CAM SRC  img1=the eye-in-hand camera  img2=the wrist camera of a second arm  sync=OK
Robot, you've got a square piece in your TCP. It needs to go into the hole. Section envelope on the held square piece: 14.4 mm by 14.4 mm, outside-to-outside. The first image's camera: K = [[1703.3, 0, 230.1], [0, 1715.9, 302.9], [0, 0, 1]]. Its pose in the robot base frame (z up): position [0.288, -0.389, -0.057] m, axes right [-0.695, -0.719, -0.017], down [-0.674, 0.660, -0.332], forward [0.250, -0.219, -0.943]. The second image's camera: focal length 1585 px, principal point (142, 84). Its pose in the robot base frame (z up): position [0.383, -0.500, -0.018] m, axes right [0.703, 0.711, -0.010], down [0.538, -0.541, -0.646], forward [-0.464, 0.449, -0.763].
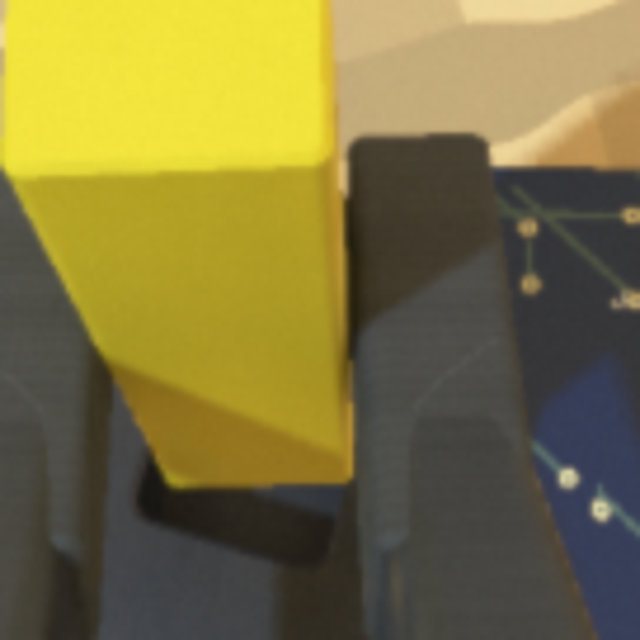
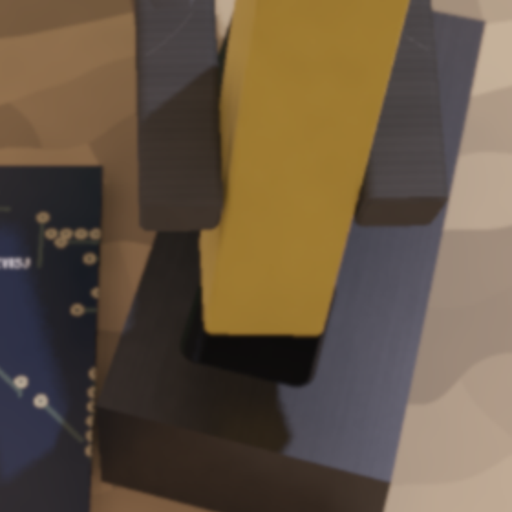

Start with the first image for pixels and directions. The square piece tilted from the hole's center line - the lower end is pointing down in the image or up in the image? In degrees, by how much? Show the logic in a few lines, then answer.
Lower end at (258, 395)
50 mm back along its center line: (192, 125)
If it were straight, that would be at (257, 113)
The difference has a component of 10.1 px down in the image
At about 18.17 px/mm, that's 10.1 / 18.17 = 0.6 mm
Its top leans asin(0.6 / 50) = 1° that way, so its lower end points up in the image
Answer: up, 1°

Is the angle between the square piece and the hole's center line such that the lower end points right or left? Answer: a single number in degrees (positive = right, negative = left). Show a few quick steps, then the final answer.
Lower end at (258, 395)
50 mm back along its center line: (192, 125)
If it were straight, that would be at (257, 113)
The difference has a component of 65.1 px left
At about 19.86 px/mm, that's 65.1 / 19.86 = 3.3 mm
Its top leans asin(3.3 / 50) = 4° that way, so its lower end points right
Answer: 4

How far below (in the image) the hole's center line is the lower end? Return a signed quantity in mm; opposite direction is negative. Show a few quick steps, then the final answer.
Lower end at (258, 395), hole at (254, 446)
Gap along the axis ≈ 9.8 mm
Pushed straight in, it lands at (259, 428)
Its miss has a component of 18.4 px up in the image
Scale that way ≈ 11.72 px/mm
Offset = 18.4 / 11.72 = 1.6 mm
Answer: -1.6

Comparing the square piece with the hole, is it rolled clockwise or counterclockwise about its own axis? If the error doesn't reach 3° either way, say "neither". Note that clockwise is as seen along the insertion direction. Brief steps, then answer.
Across its lower end, its midline runs from (172, 397) to (345, 392)
Matched to the hole, that would run from (176, 372) to (342, 417)
So it's rolled about 17° counterclockwise
Answer: counterclockwise

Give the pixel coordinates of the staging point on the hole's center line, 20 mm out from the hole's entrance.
(252, 376)

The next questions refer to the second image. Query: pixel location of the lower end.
(260, 285)

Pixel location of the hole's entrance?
(259, 317)

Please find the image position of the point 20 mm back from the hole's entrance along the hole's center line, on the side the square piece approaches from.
(266, 227)

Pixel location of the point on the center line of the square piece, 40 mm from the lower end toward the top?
(302, 71)

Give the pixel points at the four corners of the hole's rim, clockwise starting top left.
(213, 251), (334, 280), (307, 387), (180, 355)

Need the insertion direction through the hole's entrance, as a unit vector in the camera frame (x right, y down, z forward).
[0.01, 0.65, 0.76]

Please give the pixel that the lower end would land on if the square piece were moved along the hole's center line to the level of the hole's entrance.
(256, 327)
